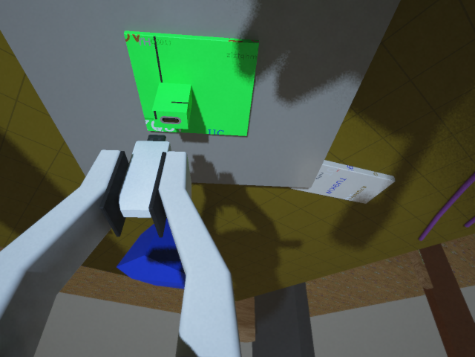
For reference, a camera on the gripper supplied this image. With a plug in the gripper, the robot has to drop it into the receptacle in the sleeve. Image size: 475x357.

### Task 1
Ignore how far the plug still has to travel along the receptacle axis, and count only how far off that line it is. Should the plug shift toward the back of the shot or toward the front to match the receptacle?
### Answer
Toward the back

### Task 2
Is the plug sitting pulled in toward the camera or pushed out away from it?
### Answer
Pulled in toward the camera, 2 mm.

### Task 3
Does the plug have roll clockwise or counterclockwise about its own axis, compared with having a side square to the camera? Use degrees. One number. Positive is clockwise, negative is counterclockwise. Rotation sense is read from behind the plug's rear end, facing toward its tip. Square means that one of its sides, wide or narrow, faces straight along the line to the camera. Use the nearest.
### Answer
-21

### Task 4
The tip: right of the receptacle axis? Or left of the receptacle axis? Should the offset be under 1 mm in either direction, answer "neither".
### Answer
left

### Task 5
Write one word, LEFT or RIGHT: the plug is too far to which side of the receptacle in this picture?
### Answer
LEFT

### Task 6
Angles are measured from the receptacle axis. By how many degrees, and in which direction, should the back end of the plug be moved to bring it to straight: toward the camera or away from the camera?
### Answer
4°, away from the camera

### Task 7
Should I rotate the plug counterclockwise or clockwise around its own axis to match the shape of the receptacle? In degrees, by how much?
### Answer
3 deg clockwise

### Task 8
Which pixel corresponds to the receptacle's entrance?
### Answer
(170, 120)

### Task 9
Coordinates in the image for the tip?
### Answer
(157, 136)

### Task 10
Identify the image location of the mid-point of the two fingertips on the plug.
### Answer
(148, 167)

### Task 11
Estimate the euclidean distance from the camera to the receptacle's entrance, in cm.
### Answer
15.7 cm

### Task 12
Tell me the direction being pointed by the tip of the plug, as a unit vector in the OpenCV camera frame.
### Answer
[0.01, -0.76, 0.65]

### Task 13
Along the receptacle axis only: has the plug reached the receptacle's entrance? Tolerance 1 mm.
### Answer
no

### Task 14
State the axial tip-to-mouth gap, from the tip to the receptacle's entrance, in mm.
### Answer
15

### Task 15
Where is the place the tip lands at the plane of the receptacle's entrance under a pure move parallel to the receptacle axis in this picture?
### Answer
(162, 115)

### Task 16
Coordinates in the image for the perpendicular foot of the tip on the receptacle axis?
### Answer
(166, 141)

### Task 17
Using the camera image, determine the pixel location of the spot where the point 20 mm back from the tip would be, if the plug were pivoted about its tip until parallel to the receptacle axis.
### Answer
(149, 169)
